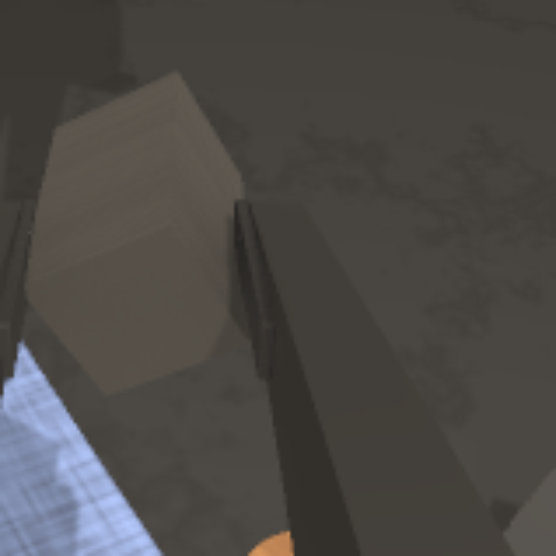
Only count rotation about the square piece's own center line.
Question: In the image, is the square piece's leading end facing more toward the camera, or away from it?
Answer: away

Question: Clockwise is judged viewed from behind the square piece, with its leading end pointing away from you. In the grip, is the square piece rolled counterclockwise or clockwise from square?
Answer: counterclockwise
